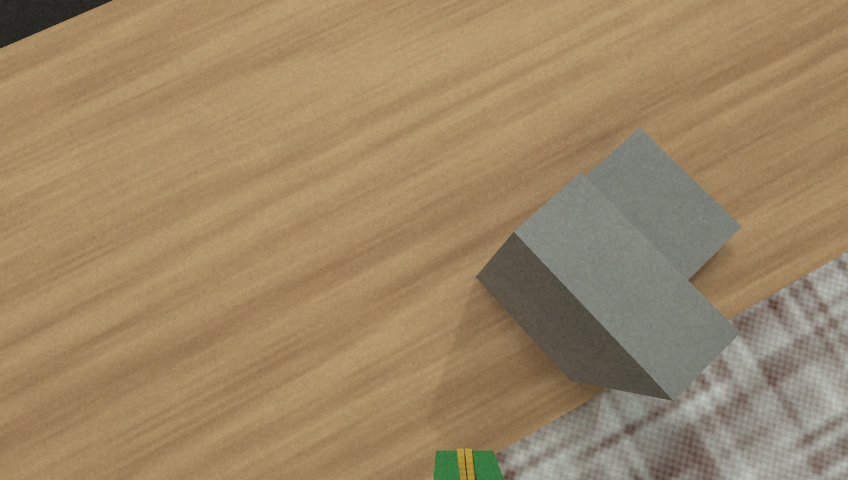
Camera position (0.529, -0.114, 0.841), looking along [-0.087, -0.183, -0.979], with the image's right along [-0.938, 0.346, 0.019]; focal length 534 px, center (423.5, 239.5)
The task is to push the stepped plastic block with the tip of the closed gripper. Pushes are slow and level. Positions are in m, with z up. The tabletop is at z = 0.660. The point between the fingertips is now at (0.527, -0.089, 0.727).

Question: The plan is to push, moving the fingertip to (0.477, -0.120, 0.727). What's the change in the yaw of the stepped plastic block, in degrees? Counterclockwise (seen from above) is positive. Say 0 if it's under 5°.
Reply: -9

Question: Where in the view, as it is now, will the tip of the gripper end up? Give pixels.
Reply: (627, 239)

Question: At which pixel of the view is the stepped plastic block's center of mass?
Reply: (594, 272)
